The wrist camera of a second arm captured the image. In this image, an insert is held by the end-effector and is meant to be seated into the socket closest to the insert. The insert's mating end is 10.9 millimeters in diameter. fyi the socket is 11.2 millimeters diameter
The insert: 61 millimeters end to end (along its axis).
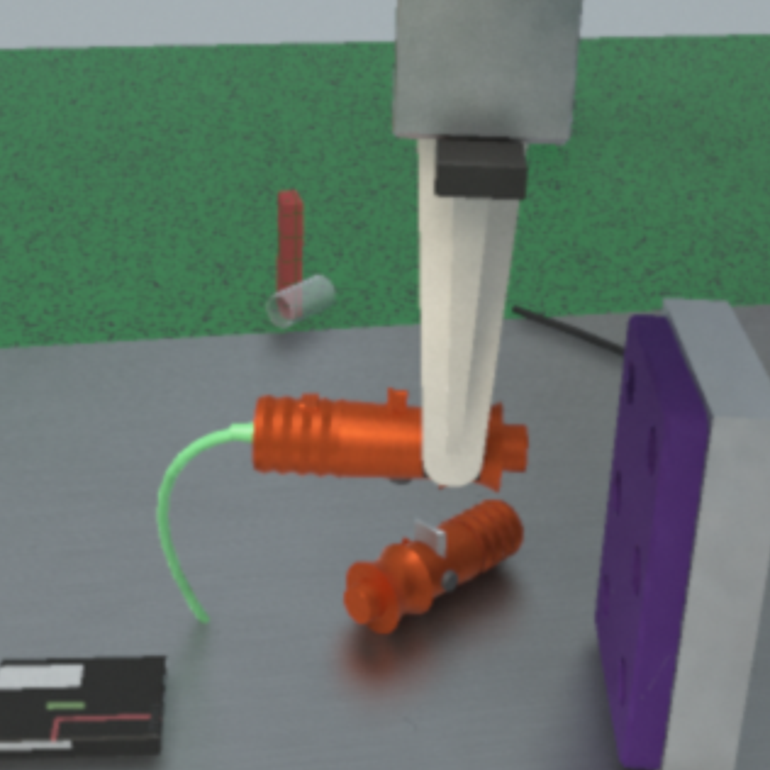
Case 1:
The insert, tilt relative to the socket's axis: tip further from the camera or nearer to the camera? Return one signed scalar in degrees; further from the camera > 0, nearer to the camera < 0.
0
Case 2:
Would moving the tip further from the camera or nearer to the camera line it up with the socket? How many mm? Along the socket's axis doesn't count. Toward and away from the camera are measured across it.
Can't tell exactly from this view: probably between 10.0 mm nearer and 2.0 mm further. I'd look again from closer, or from another side.
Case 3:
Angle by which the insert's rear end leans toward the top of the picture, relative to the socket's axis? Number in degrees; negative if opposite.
0
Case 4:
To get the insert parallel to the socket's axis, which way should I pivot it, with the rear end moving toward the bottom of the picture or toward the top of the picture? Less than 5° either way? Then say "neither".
neither
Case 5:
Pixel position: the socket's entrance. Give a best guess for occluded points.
(651, 450)
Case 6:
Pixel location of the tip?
(525, 448)
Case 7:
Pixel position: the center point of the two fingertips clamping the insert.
(450, 457)
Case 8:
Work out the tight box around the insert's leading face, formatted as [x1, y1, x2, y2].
[523, 425, 528, 471]
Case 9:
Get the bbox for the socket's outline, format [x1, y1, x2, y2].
[646, 425, 656, 476]
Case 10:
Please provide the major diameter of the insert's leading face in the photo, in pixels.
46 px
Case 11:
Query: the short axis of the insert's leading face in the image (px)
4 px
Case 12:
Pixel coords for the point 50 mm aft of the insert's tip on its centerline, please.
(305, 436)
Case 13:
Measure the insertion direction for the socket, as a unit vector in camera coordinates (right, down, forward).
[0.99, 0.05, -0.09]
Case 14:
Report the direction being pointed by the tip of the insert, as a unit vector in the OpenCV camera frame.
[1.00, 0.05, -0.08]
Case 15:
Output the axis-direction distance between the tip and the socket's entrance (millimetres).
27.0 mm
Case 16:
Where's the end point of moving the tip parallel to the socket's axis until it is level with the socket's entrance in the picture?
(647, 456)
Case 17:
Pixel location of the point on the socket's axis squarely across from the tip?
(527, 443)
